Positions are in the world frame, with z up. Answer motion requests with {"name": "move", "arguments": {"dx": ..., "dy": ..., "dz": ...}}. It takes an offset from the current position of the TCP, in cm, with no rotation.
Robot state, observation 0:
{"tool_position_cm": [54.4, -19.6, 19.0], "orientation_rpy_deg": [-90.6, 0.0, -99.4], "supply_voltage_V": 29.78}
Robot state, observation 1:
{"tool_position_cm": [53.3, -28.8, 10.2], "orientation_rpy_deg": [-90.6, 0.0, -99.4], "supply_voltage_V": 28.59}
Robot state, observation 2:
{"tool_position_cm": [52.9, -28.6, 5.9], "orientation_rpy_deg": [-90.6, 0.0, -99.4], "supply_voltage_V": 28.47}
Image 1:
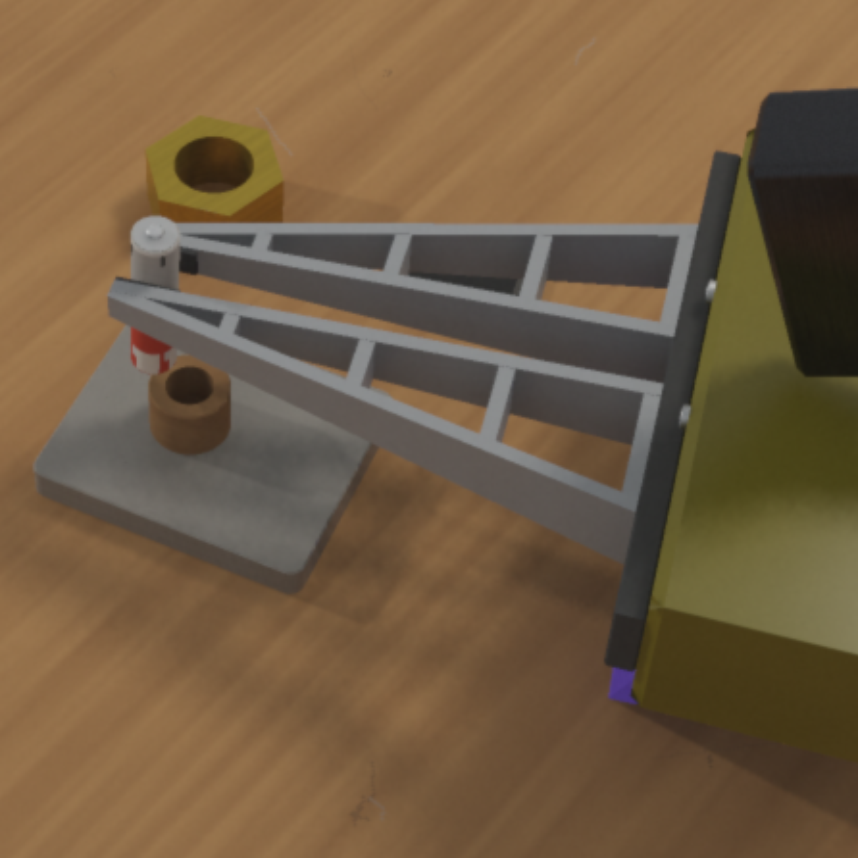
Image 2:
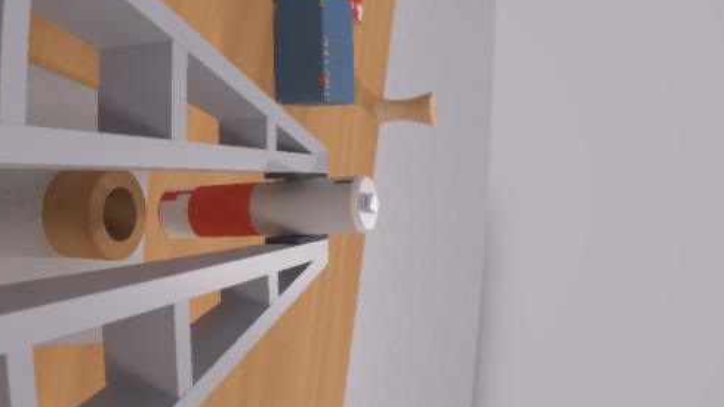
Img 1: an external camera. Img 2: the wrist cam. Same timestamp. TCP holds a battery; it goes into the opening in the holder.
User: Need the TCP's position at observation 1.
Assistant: [53.3, -28.8, 10.2]
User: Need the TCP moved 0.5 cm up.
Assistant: {"name": "move", "arguments": {"dx": 0.0, "dy": 0.0, "dz": 0.5}}
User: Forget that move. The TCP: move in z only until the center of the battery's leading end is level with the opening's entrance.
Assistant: {"name": "move", "arguments": {"dx": 0.0, "dy": 0.0, "dz": -0.7}}
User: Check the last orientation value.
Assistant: [-90.6, 0.0, -99.4]
